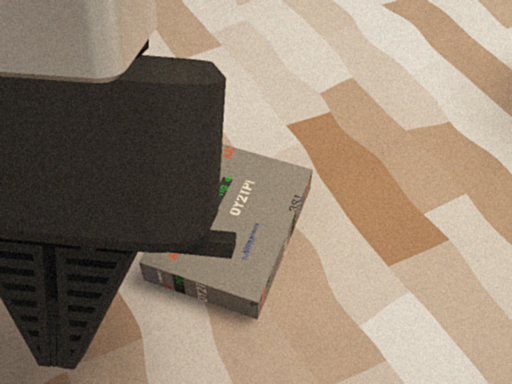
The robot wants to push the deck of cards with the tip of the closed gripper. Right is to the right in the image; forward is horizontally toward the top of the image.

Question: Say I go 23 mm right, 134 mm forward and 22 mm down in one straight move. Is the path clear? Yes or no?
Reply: Yes
